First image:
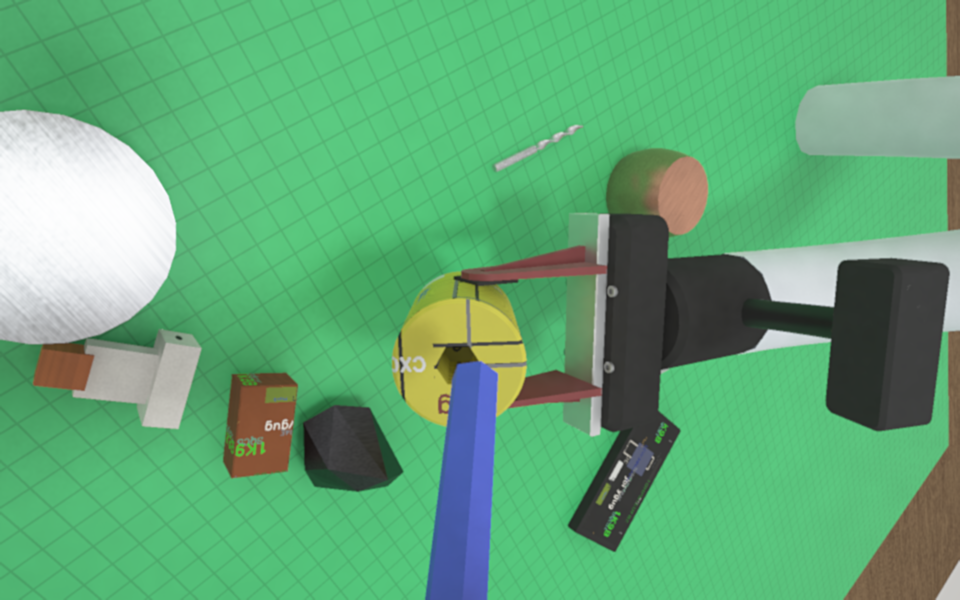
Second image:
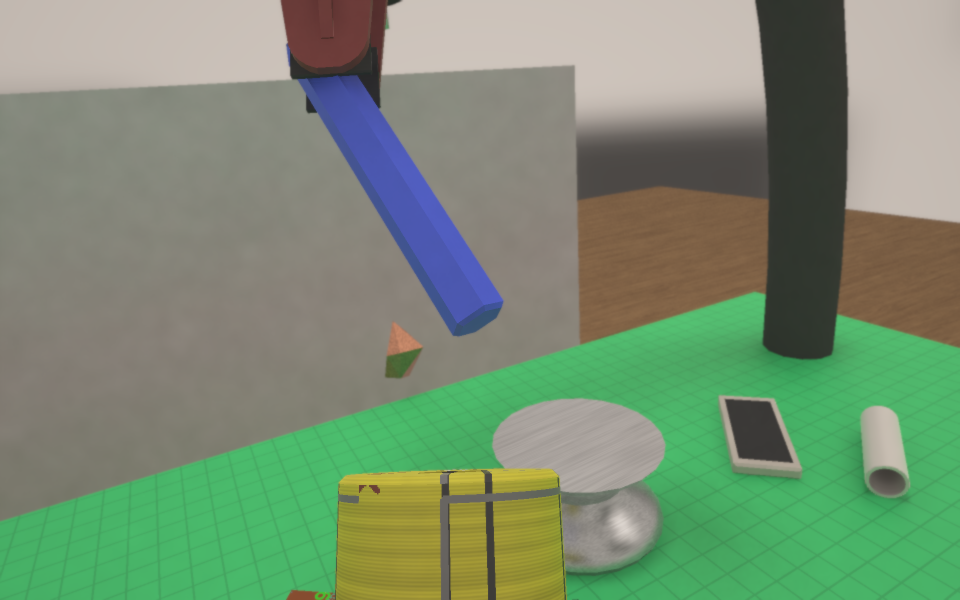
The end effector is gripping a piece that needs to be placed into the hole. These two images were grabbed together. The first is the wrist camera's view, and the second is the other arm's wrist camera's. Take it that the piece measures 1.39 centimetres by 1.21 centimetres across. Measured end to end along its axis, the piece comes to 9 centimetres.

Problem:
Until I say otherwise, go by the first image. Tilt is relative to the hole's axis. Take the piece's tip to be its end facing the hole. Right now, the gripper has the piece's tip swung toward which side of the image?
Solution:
Right

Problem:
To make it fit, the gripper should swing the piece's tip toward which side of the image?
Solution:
Left

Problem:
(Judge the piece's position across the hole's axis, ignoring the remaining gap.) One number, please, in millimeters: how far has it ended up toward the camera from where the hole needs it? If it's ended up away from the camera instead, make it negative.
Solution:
+7.6 mm

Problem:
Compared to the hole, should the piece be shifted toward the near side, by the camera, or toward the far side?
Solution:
Toward the far side, 7.6 mm.

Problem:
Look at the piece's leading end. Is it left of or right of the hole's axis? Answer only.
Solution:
Right

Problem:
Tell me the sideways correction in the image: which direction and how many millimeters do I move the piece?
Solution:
Left, 5.5 mm

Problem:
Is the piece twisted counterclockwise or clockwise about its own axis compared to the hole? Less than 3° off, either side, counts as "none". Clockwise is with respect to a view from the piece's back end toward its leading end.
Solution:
Counterclockwise

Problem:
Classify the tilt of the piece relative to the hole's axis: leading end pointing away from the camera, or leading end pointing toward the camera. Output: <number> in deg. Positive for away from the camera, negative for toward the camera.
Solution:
-29.5

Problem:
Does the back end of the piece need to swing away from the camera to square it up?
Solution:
No
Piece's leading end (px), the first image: [475, 374]
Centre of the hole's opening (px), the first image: [458, 365]
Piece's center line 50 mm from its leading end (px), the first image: [461, 536]
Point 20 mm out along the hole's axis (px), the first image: [456, 384]
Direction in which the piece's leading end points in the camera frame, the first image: [0.06, -0.65, 0.76]
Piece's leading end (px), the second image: [480, 322]
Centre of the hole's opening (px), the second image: [450, 471]
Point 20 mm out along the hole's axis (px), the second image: [449, 380]
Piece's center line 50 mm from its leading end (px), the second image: [376, 156]
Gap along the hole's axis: 32.1 mm
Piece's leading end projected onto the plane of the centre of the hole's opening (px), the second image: [484, 471]
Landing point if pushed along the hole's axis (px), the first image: [474, 344]

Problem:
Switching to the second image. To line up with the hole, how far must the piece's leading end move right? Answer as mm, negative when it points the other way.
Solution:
-7.3

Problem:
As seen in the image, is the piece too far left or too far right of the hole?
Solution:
Too far right
